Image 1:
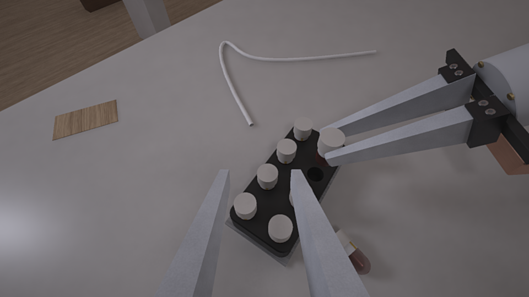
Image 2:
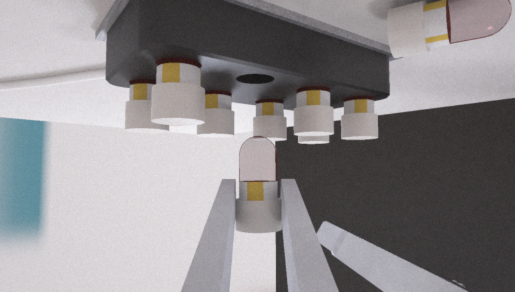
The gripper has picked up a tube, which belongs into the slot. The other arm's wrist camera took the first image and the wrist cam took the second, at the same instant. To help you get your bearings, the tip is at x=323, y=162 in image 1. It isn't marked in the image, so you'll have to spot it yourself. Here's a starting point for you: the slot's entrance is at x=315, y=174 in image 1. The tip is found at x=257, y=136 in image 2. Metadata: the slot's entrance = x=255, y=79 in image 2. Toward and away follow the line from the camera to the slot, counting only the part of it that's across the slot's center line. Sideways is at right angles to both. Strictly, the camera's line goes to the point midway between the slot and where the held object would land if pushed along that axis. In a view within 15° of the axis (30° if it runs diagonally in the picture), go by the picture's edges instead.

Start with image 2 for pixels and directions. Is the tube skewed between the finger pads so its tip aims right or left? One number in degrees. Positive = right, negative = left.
0
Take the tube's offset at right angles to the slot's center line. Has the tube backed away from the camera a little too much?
No
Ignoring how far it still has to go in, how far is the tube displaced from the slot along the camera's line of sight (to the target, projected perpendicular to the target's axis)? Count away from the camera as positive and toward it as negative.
-2.8 mm
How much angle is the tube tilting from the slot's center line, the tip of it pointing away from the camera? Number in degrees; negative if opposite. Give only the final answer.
-1
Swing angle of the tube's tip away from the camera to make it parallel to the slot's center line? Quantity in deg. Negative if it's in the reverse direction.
1
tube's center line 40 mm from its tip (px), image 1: x=331, y=139
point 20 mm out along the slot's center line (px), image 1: x=318, y=165
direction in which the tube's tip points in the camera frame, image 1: [0.04, 0.56, 0.83]
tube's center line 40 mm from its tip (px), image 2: x=258, y=218
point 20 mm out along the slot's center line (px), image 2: x=255, y=118
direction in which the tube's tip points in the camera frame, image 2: [-0.01, -1.00, 0.06]
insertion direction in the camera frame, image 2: [0.00, -1.00, 0.07]
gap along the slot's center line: 29.1 mm
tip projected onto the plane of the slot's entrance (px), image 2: x=257, y=77
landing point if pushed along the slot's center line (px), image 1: x=318, y=175
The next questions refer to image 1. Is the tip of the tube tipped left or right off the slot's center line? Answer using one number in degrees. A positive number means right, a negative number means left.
0
